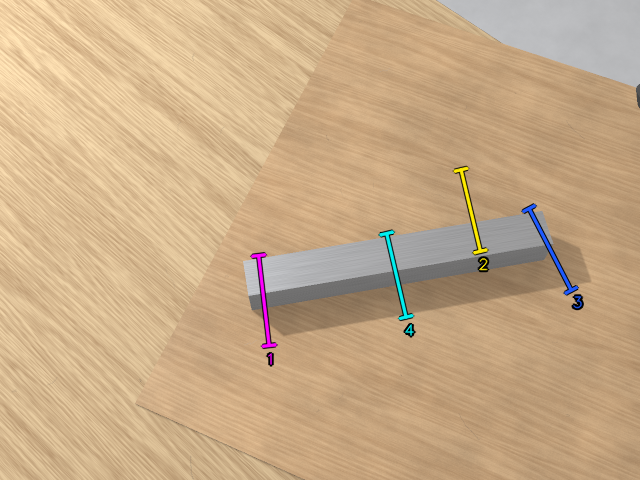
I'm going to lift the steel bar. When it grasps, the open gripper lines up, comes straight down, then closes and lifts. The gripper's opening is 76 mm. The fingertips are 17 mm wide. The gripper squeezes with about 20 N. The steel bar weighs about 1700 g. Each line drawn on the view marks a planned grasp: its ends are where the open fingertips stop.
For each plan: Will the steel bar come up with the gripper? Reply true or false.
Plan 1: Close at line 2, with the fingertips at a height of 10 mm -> false
